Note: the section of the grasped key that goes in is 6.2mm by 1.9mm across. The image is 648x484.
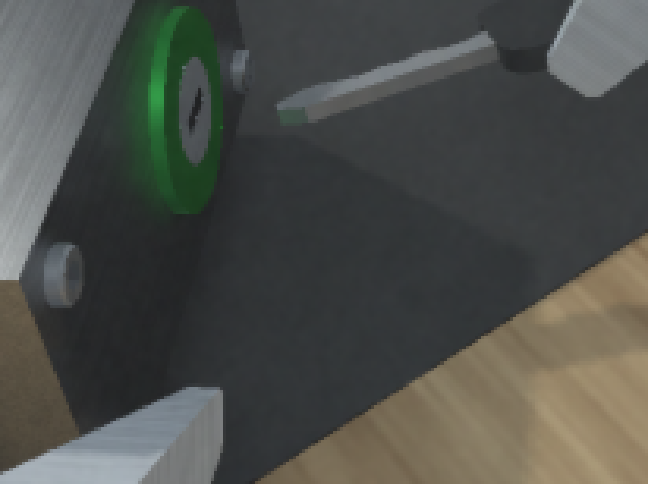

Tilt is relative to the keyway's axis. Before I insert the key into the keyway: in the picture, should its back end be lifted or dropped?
Dropped
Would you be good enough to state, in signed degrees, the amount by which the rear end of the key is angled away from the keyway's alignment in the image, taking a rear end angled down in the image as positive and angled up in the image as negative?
-18.3°
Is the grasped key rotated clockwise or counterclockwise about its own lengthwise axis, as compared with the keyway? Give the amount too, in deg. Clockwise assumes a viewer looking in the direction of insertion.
Clockwise, 19.6°
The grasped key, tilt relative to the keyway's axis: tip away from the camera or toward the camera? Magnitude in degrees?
Toward, 11.5°
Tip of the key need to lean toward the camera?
No
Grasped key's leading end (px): [278, 114]
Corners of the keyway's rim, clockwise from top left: [199, 84], [203, 99], [190, 137], [186, 122]
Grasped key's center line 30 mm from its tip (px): [528, 31]
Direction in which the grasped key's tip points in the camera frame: [-0.94, 0.32, -0.14]
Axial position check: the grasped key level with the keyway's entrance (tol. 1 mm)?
No
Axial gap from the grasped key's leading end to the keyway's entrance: 9 mm
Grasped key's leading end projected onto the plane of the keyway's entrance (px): [199, 115]
